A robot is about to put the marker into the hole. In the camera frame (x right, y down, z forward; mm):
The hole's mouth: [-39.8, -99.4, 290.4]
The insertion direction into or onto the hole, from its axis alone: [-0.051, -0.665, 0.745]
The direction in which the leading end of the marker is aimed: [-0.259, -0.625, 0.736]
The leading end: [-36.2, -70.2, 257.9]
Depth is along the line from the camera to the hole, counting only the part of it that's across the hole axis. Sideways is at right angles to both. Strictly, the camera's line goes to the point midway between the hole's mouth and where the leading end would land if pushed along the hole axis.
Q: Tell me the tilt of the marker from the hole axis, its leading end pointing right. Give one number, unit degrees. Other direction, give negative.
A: -12
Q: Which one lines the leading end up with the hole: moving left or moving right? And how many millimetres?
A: left, 1.3 mm
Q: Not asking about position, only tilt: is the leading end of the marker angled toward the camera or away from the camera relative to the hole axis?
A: away
